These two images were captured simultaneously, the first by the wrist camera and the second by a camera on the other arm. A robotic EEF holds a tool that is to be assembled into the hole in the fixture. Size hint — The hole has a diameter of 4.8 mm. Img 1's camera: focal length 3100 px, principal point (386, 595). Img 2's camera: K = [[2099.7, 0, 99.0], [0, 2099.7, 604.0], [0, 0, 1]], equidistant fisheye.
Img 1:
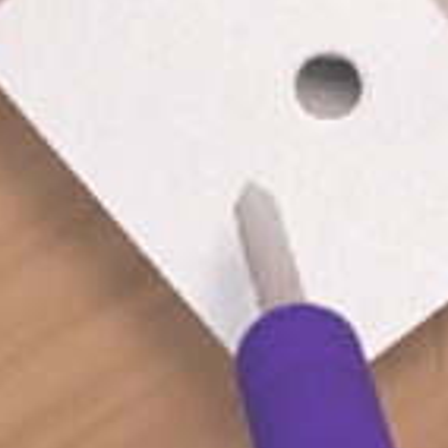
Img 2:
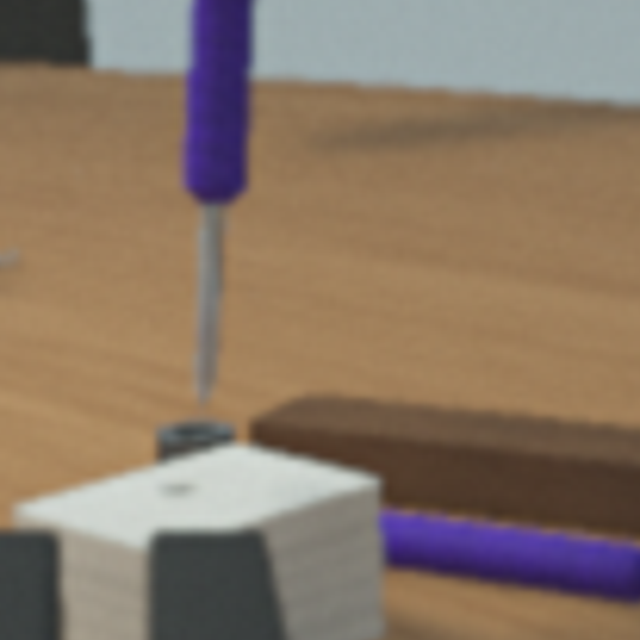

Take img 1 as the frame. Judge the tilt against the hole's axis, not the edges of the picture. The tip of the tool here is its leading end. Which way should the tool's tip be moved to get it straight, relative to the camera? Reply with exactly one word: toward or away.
away
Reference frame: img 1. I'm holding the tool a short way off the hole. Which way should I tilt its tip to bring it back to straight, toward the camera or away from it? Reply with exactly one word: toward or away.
away
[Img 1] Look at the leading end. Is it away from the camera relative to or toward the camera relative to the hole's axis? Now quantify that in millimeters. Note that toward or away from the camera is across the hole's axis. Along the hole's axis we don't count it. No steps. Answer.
Away, 4.2 mm
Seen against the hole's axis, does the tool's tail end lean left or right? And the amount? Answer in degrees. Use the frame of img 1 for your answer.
Right, 9.6 deg
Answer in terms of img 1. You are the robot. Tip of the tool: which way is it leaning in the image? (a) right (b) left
b
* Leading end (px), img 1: (248, 182)
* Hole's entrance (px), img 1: (328, 89)
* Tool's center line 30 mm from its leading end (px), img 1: (305, 383)
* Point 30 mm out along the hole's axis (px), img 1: (318, 215)
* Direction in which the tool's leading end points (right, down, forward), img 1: [-0.15, -0.51, 0.85]
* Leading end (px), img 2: (203, 411)
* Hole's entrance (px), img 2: (178, 487)
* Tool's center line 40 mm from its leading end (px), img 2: (219, 83)
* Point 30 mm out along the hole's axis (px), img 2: (162, 251)
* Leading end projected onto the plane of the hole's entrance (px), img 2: (209, 496)
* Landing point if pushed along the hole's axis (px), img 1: (255, 138)
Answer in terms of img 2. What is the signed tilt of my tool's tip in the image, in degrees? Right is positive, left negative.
-6.7°
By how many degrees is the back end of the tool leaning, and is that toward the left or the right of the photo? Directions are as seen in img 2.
6.7°, toward the right.
